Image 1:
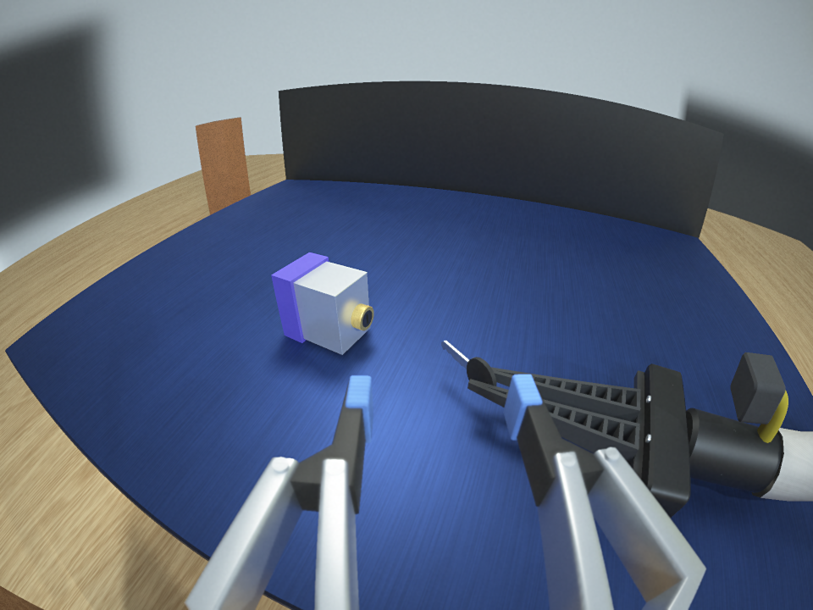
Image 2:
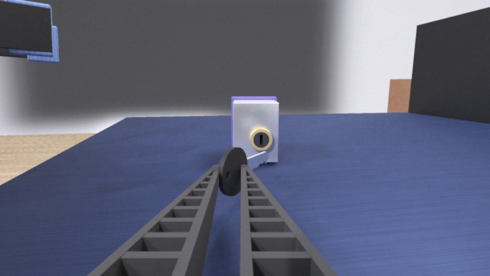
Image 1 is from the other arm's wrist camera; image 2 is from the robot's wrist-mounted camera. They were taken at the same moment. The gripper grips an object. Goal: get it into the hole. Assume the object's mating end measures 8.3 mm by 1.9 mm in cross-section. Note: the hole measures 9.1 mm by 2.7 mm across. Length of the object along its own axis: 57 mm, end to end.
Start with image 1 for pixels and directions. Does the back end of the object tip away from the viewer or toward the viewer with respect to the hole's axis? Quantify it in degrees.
24 deg toward
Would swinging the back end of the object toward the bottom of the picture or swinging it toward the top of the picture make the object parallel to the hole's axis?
up
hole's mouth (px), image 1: (367, 318)
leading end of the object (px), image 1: (442, 343)
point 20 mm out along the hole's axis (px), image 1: (388, 326)
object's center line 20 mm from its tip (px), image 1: (459, 357)
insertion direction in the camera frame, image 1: [-0.88, -0.26, 0.40]
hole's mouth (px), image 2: (261, 139)
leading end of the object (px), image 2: (267, 156)
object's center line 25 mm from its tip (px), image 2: (249, 164)
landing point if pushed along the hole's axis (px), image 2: (260, 138)
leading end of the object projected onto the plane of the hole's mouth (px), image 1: (367, 318)
